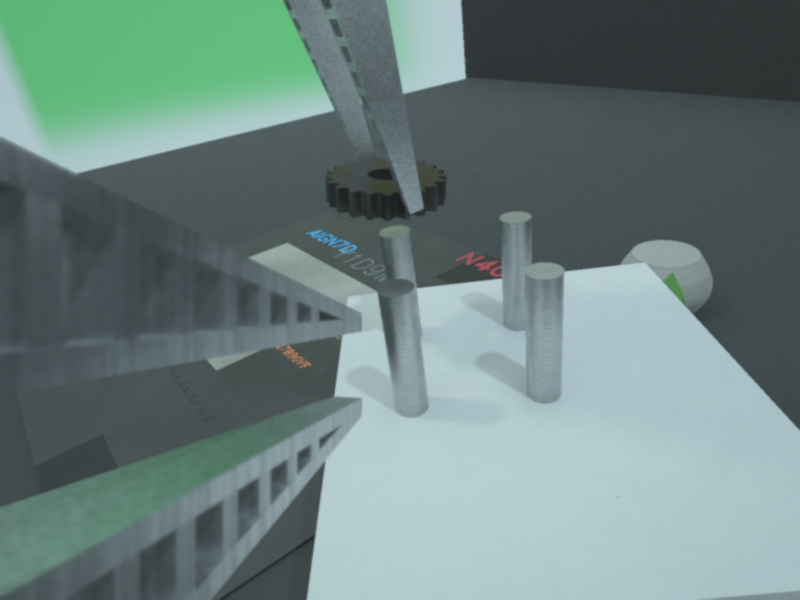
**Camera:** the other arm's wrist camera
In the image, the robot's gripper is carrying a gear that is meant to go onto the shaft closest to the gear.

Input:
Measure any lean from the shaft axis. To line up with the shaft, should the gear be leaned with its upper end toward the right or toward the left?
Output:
Its upper end should be leaned toward the left.
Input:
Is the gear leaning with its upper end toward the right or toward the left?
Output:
Its upper end is leaning toward the right.
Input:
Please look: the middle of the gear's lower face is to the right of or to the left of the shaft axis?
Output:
Left
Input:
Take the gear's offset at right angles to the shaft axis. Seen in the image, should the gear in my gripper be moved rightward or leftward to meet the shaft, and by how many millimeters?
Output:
Rightward, 1.4 mm
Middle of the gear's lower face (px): (386, 198)
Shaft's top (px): (394, 231)
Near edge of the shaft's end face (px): (395, 237)
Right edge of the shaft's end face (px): (409, 229)
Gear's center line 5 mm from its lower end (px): (386, 185)
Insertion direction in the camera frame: [0.12, 0.87, 0.48]
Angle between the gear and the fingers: 18°
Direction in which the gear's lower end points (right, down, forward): [0.00, 0.86, 0.51]
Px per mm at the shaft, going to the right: 2.5
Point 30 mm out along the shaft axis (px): (384, 155)
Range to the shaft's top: 22.5 cm
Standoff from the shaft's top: 14.4 mm
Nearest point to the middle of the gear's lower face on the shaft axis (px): (389, 196)
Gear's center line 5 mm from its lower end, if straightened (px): (384, 185)
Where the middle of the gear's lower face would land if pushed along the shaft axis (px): (391, 233)
